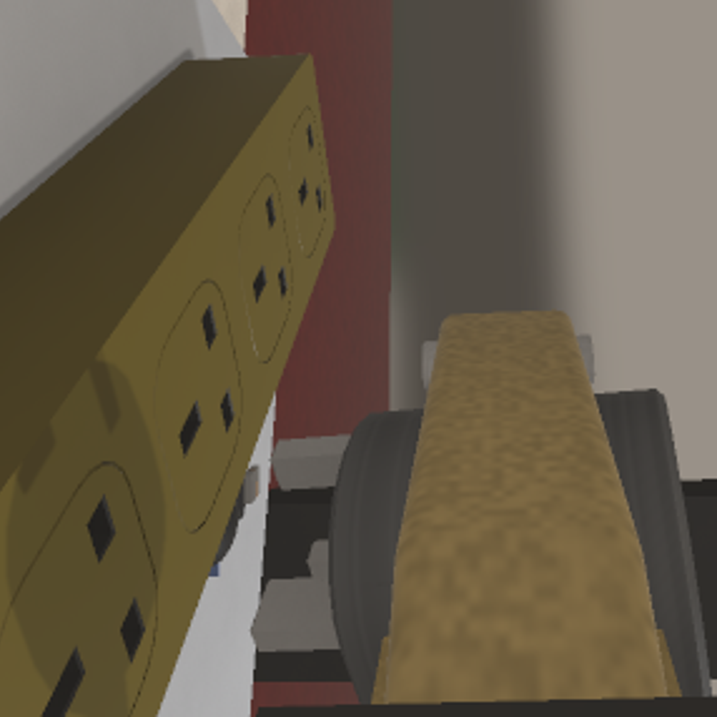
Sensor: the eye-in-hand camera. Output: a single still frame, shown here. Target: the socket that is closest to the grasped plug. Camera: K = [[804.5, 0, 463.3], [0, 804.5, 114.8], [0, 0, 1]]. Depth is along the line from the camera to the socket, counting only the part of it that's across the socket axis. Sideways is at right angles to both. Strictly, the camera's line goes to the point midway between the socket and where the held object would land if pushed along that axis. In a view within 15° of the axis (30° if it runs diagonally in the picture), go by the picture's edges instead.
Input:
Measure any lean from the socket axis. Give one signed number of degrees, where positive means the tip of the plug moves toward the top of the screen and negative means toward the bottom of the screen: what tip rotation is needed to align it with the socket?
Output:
2
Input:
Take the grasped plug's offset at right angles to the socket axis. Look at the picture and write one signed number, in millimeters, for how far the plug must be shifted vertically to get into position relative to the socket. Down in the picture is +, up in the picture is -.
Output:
+8.9 mm
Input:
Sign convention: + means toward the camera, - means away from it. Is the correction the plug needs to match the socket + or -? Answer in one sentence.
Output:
The correction is +.
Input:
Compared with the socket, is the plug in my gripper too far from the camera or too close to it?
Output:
It's too far from the camera.
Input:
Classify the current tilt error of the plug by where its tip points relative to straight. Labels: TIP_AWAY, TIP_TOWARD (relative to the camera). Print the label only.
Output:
TIP_AWAY
